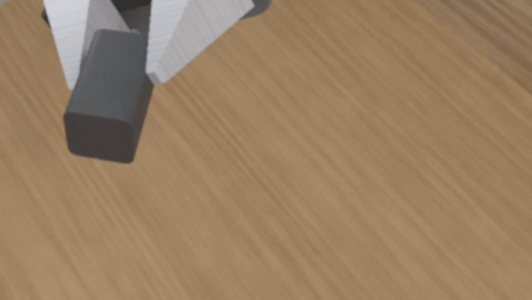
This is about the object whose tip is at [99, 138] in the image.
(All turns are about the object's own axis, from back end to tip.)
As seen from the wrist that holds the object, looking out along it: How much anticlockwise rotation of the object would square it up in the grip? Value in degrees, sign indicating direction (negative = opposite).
-27

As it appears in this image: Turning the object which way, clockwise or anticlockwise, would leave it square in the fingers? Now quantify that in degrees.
27 degrees anticlockwise

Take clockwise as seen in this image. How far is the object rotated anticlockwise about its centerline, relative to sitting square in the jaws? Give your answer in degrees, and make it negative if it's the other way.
-27

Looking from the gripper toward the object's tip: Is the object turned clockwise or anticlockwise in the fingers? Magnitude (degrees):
27 degrees anticlockwise
